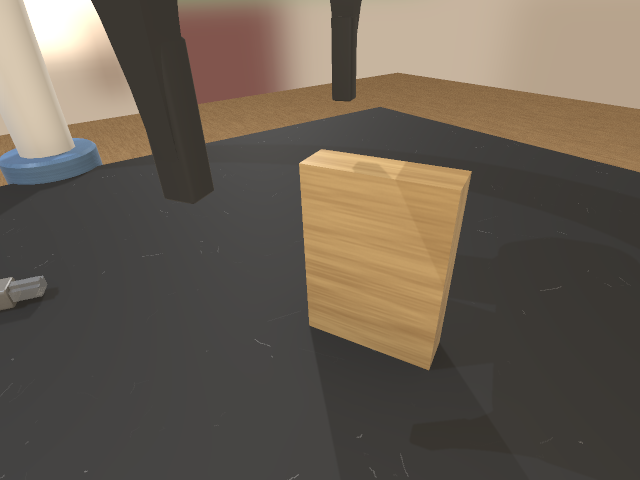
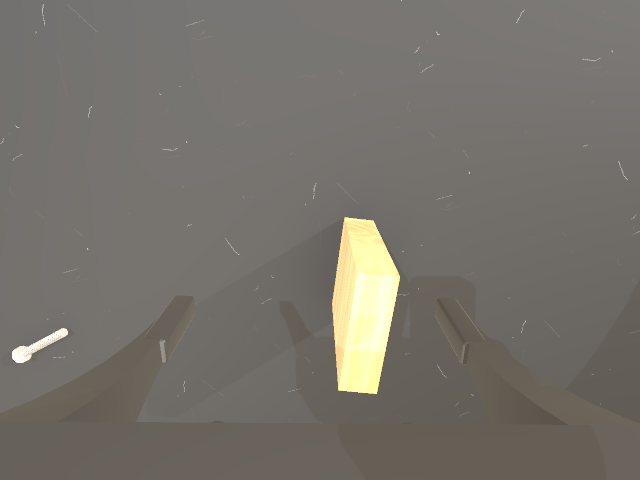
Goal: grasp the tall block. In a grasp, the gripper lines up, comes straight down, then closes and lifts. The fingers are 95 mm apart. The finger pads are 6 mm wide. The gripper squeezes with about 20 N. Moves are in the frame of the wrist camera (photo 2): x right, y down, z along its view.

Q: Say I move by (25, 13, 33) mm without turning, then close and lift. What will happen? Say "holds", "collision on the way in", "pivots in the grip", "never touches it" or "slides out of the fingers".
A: holds

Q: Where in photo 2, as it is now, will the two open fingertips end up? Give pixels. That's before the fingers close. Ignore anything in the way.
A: (268, 321) and (467, 323)

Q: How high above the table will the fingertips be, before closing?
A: 80 mm
